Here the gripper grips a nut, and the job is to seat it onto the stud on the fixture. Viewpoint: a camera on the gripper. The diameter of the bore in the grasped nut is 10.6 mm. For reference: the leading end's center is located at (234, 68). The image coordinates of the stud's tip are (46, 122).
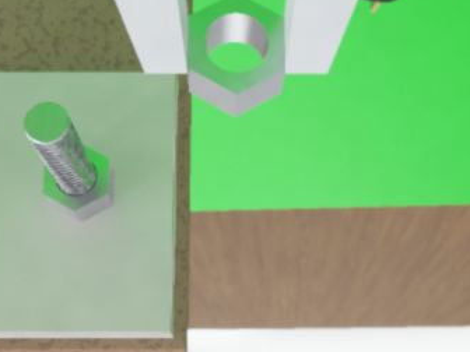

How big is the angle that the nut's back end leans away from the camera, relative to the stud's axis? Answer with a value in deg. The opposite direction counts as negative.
-2
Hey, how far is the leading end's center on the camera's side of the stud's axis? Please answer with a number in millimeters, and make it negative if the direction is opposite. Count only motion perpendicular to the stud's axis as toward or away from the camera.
12.6
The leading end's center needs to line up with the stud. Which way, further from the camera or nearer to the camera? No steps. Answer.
Further
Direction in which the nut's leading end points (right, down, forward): [-0.03, 0.18, 0.98]
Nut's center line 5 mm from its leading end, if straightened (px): (234, 53)
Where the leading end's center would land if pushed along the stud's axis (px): (235, 129)
